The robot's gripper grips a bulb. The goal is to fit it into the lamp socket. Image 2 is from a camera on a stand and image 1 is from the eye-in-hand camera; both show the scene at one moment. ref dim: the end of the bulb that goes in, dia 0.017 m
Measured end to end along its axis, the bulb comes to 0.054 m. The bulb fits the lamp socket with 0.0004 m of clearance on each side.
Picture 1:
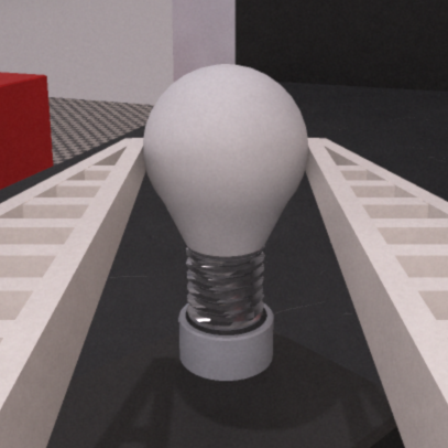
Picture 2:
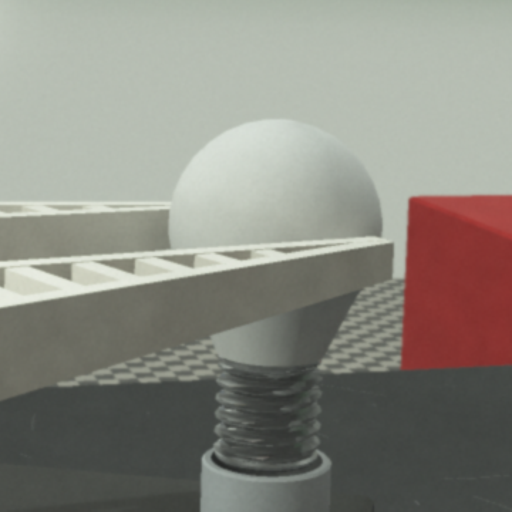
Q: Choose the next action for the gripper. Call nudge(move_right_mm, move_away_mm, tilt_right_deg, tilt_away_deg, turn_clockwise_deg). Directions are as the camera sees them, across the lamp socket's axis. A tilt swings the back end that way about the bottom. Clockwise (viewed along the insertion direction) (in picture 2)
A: nudge(0.1, -0.2, 0, 0, 0)
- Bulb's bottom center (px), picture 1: (225, 313)
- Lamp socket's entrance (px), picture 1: (226, 313)
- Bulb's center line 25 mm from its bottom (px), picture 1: (225, 204)
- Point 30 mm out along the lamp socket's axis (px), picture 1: (226, 182)
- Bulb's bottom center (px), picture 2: (266, 457)
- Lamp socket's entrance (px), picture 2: (266, 458)
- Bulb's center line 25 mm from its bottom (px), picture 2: (272, 303)
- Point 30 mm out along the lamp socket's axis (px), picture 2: (273, 273)
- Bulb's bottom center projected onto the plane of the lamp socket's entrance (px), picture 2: (266, 458)
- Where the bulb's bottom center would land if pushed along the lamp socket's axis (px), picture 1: (225, 313)
